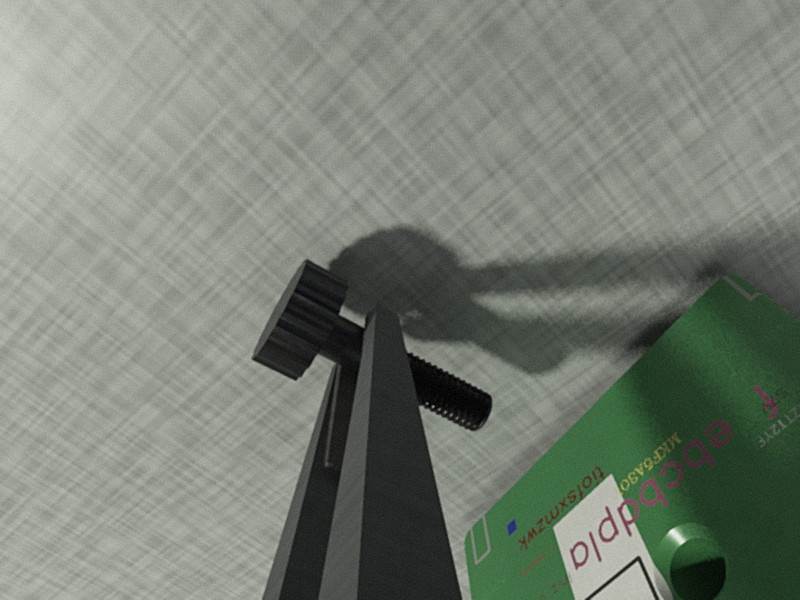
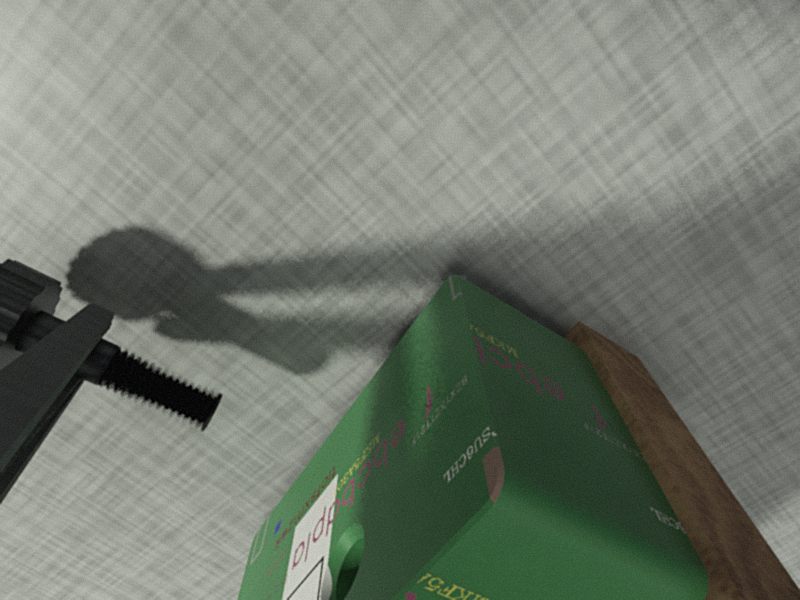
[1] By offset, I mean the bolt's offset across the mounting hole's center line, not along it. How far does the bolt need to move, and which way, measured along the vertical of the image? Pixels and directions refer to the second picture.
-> 17.0 mm toward the bottom
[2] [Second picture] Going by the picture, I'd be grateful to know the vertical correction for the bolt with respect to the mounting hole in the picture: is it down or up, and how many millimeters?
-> Down, 17.0 mm
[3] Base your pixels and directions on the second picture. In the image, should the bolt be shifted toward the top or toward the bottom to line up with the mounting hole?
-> Toward the bottom
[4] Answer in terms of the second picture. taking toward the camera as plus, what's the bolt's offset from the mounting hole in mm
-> -35.9 mm
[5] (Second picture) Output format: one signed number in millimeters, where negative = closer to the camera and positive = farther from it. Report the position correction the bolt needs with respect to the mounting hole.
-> -35.9
